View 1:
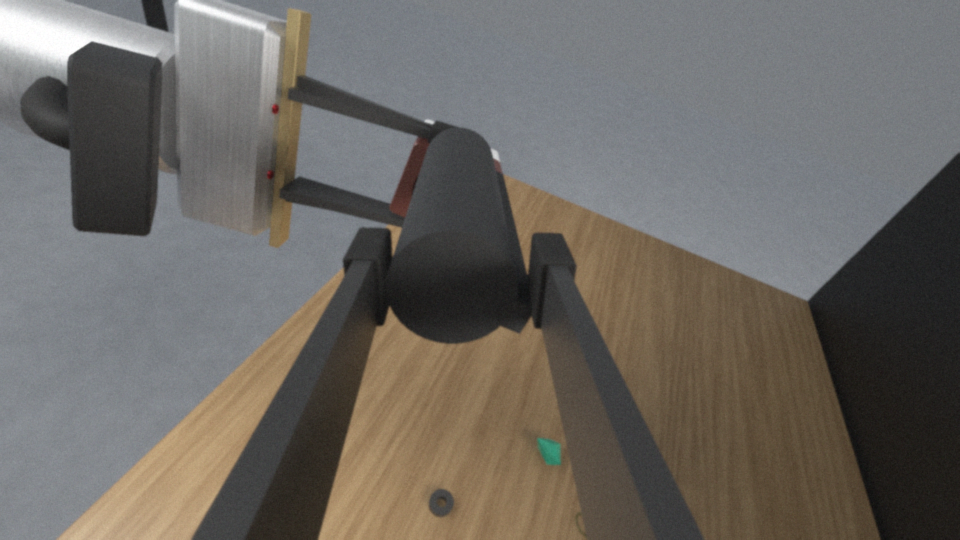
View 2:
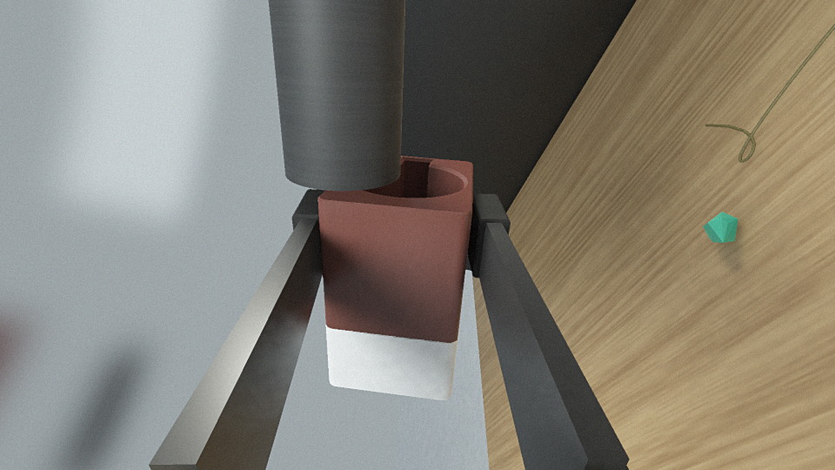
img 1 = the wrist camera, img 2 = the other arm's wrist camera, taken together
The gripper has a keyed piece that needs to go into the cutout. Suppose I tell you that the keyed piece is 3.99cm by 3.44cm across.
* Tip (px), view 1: (459, 162)
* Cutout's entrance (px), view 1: (447, 196)
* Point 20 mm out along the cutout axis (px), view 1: (445, 210)
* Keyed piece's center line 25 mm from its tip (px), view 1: (458, 176)
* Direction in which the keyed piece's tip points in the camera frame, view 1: [-0.04, -0.47, 0.88]
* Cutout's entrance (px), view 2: (407, 177)
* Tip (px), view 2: (344, 172)
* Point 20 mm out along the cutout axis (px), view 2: (410, 109)
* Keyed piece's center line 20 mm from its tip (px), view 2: (342, 104)
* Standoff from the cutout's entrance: 0.2 mm
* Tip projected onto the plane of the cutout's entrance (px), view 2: (344, 172)
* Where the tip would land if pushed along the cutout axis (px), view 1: (459, 162)
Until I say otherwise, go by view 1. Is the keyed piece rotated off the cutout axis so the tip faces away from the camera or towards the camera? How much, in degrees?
0 deg
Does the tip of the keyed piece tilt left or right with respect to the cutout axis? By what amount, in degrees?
0 deg
